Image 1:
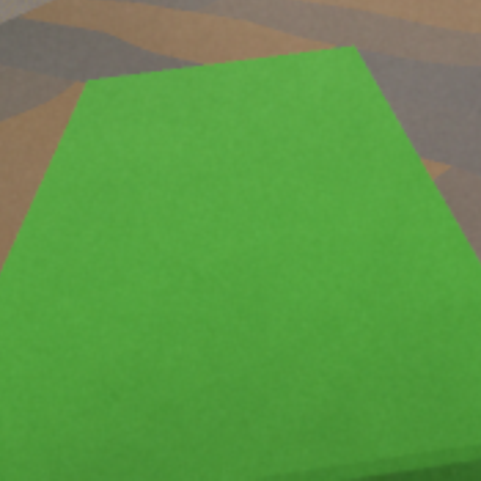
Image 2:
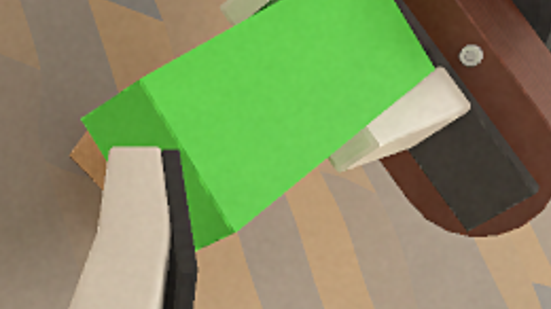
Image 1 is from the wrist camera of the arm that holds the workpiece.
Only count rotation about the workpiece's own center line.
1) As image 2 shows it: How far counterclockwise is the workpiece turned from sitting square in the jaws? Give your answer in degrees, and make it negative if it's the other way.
-6
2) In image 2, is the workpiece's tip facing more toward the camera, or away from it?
Toward
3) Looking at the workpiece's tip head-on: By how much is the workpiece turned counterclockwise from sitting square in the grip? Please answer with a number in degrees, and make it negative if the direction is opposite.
-6
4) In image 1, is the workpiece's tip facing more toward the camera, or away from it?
Away
